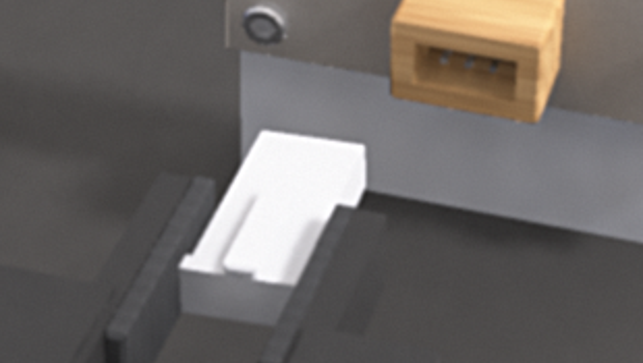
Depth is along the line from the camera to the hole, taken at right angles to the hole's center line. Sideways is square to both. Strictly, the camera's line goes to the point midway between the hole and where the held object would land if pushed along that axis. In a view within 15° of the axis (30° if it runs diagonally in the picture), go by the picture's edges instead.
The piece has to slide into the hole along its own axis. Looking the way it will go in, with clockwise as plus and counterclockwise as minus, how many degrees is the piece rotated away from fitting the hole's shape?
-3°
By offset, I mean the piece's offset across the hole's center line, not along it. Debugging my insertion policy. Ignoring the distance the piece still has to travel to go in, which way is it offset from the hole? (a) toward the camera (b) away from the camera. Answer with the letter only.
b
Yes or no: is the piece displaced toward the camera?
No
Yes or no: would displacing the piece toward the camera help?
Yes
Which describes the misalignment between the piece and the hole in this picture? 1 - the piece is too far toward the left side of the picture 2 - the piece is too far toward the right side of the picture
1
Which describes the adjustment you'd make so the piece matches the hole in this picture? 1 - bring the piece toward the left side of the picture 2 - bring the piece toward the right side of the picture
2
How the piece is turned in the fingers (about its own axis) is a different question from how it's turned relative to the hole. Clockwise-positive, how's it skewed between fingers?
-3°
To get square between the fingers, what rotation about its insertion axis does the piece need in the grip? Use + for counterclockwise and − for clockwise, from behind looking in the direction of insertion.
-3°
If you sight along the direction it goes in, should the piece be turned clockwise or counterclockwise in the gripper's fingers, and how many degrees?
Clockwise, 3 degrees
